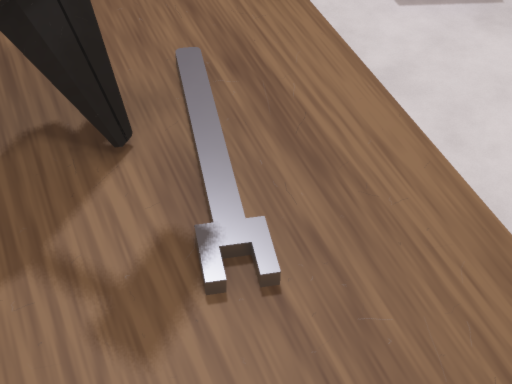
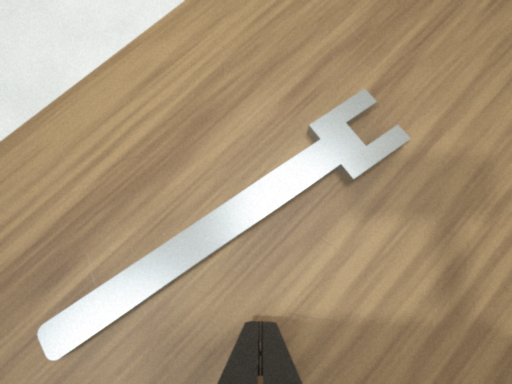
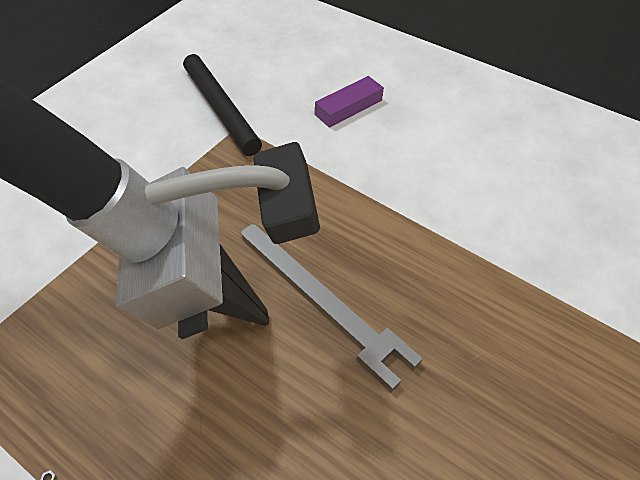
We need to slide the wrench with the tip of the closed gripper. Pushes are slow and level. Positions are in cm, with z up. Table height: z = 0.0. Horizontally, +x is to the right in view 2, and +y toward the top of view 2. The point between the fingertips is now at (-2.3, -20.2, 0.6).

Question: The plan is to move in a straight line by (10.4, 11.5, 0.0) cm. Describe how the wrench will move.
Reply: It slides along with almost no turn.

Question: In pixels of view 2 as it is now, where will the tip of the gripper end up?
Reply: (432, 116)
